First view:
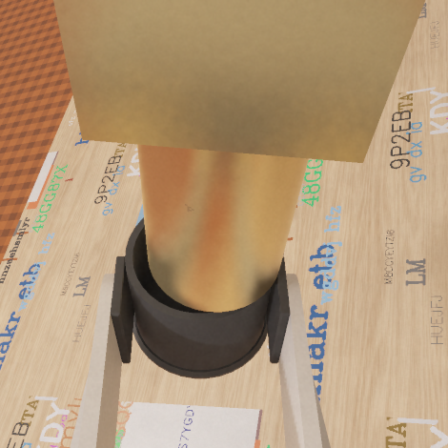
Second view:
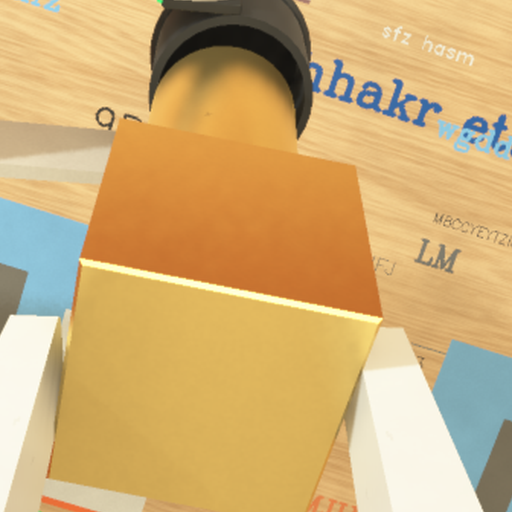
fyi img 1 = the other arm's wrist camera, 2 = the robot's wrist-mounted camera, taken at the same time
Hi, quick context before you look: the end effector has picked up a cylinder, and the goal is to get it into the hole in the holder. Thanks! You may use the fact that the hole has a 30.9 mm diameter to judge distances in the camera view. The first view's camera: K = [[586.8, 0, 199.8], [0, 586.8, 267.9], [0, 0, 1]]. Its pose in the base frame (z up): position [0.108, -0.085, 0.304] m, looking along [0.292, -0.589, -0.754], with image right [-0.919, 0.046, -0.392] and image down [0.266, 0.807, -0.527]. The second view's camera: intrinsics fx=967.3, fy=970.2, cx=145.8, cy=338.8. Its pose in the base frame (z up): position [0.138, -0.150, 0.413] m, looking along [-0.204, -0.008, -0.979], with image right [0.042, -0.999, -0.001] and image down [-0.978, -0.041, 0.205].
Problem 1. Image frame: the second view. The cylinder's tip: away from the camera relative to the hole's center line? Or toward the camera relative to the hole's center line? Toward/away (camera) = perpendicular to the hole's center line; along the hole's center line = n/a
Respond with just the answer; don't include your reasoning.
away
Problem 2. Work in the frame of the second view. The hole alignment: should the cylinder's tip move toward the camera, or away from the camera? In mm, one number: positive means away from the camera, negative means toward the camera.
-3
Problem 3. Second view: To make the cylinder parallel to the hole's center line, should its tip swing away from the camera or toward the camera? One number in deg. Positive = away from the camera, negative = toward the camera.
1.5
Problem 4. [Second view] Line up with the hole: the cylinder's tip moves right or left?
right
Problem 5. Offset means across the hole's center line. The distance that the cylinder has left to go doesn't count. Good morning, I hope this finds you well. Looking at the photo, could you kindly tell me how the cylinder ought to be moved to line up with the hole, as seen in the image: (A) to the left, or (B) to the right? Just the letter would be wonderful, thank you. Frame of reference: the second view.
B
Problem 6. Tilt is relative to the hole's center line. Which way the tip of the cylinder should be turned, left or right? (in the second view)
It should be turned to the left.
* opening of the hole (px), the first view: x=200, y=253
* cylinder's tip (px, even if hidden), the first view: x=214, y=256
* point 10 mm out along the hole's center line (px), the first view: x=199, y=227
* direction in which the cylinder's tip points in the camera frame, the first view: [-0.02, 0.53, 0.85]
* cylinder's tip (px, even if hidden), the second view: x=222, y=114
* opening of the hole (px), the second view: x=230, y=99
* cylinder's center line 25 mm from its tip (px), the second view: x=218, y=166
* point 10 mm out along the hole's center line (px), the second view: x=230, y=117
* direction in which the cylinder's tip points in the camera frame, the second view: [0.09, -0.58, 0.81]
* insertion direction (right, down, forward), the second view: [0.07, -0.56, 0.82]
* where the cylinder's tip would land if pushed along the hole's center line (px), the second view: x=222, y=112
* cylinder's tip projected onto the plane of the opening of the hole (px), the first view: x=214, y=258
